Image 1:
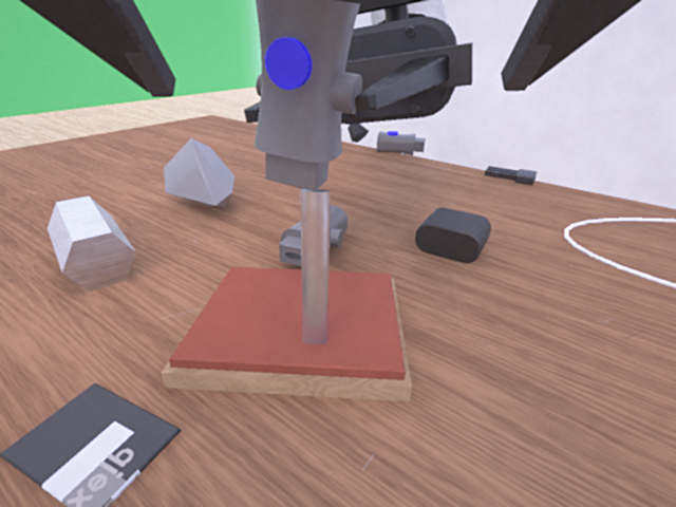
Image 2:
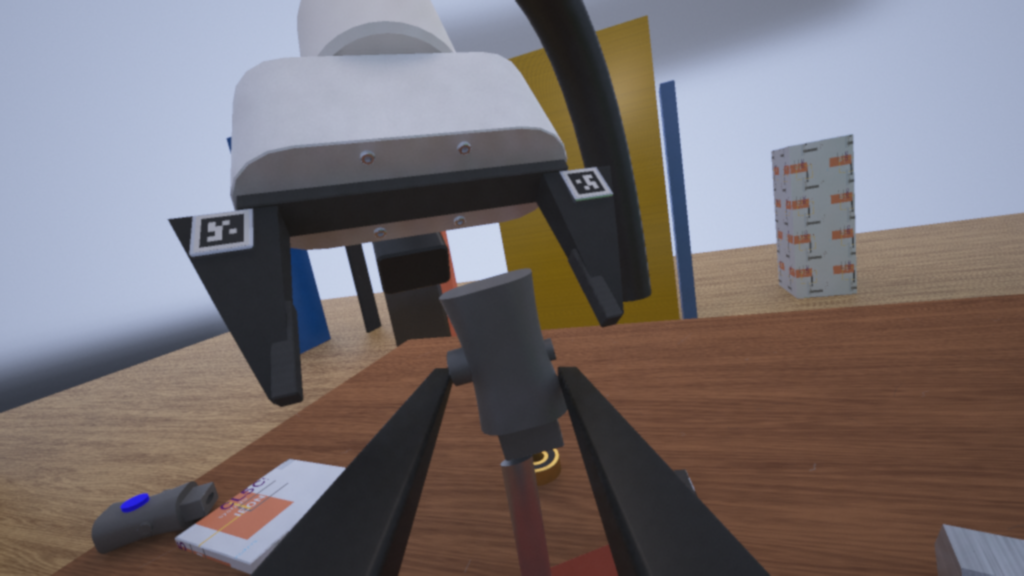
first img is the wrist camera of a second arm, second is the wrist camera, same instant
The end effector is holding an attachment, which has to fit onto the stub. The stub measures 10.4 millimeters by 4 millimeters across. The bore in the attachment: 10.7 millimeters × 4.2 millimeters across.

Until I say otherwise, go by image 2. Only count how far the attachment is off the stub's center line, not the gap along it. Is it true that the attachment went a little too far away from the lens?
Yes
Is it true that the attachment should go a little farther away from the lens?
No
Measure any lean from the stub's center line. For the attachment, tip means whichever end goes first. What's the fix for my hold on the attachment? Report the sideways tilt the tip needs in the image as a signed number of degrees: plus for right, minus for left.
-7°
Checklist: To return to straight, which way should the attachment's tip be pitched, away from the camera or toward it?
The tip should be pitched 6° away from the camera.
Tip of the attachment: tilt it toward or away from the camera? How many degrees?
Away, 6°
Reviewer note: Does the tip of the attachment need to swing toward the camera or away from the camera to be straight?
The tip needs to swing 6° away from the camera.
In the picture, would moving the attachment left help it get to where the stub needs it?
Yes
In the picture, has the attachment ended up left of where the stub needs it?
No
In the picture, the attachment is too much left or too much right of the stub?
Too much right
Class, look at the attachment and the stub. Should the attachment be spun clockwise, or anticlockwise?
anticlockwise
